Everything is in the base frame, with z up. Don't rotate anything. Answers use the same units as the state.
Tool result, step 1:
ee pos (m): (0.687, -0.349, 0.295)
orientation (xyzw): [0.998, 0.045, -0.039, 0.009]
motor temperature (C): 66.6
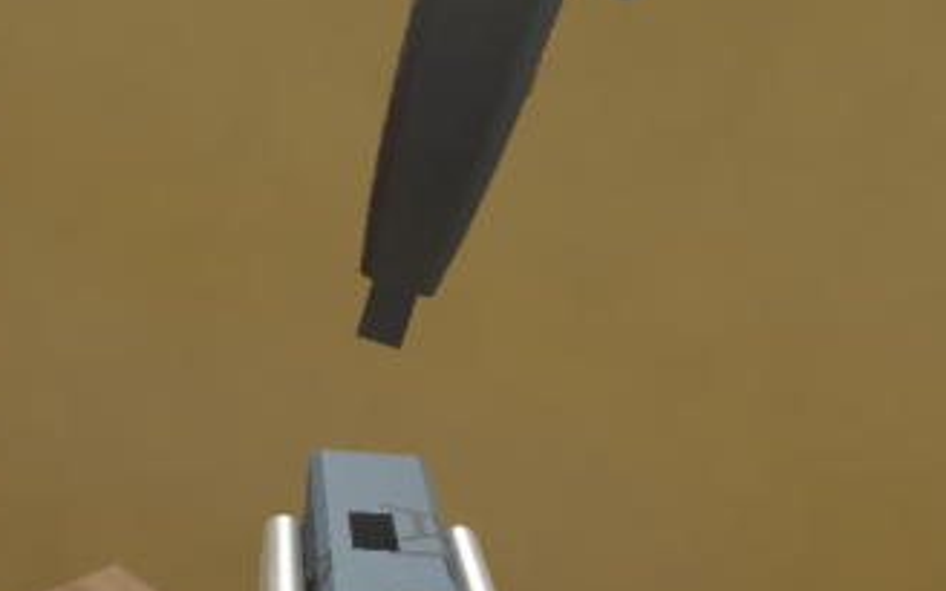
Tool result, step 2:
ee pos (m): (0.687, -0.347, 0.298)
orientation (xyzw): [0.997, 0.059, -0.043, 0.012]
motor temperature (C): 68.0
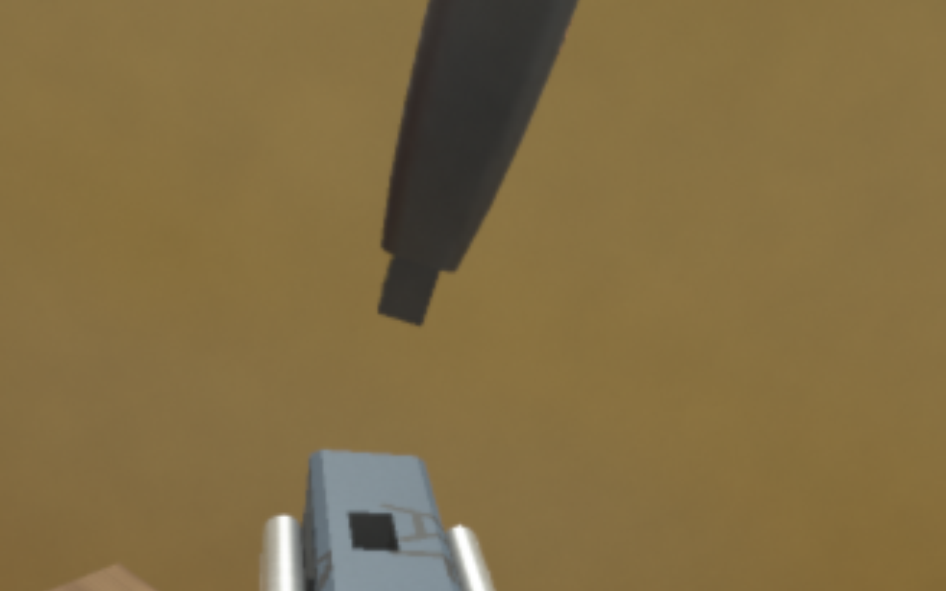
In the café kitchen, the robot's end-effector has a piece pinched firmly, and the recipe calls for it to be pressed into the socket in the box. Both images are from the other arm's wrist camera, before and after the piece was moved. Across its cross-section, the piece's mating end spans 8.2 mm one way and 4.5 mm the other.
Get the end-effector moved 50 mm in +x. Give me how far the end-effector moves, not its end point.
(0.050, 0.000, 0.000)
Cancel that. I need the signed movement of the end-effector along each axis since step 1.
(0.000, 0.002, 0.003)
